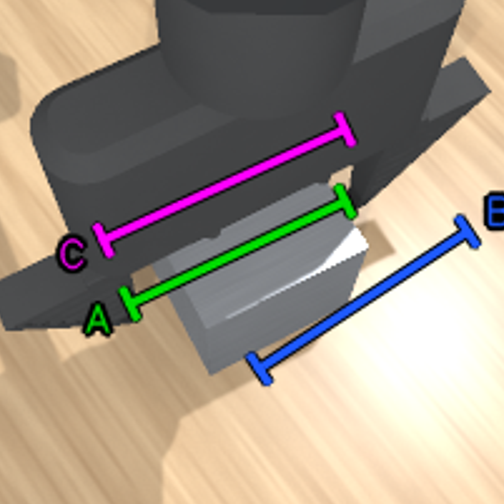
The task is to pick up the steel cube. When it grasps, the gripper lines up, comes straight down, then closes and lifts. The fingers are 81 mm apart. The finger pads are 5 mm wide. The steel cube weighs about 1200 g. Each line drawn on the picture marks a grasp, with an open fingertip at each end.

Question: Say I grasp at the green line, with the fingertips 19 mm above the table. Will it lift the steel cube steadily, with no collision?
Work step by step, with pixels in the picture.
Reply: Open fingertips: (129, 303) and (345, 201)
Way in: clear.
The fingers overlap it by 34 mm from their tips.
Width at the pads: 53 mm
Once gripped, the pads press on it head-on.
Weight: about 1200 g
Center of mass: (243, 245), 2 mm horizontally from the middle of where it's gripped
The pads can hold that.
Answer: Yes.
